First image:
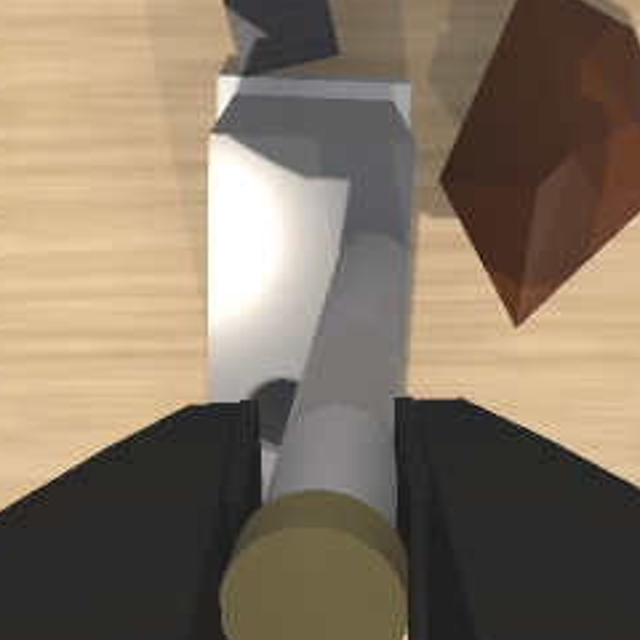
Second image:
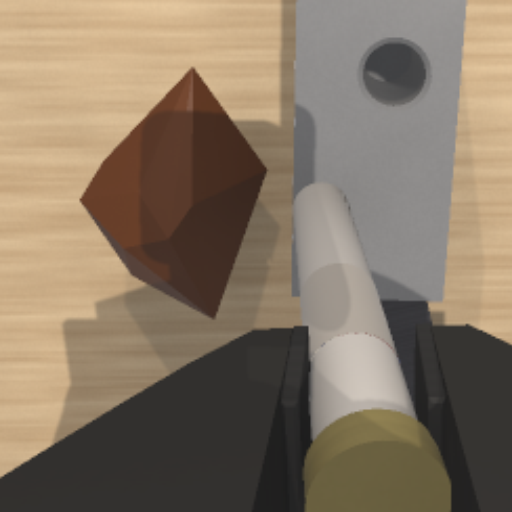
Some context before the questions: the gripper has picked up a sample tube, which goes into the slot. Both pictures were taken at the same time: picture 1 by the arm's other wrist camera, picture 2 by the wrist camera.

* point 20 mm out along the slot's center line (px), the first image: (278,474)
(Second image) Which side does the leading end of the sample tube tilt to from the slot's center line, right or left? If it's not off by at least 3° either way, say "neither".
left
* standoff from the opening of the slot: 1 mm
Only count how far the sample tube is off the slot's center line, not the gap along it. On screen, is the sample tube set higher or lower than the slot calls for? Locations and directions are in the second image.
lower
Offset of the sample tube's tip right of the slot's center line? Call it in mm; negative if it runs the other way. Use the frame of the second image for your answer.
-14
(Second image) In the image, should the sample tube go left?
No
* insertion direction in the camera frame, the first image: [-0.02, -0.30, 0.95]
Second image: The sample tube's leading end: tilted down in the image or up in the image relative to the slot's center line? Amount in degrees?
up, 1°
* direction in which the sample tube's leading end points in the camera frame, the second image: [-0.11, -0.32, 0.94]
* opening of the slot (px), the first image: (283,415)
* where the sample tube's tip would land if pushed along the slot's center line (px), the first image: (372,263)
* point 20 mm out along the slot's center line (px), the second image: (400,88)
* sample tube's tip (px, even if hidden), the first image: (372,264)
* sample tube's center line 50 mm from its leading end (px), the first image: (351,385)
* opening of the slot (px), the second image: (394,75)
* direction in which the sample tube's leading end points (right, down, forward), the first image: [0.08, -0.28, 0.96]
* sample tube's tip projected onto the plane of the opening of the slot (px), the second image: (320,207)
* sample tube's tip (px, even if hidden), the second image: (320,208)
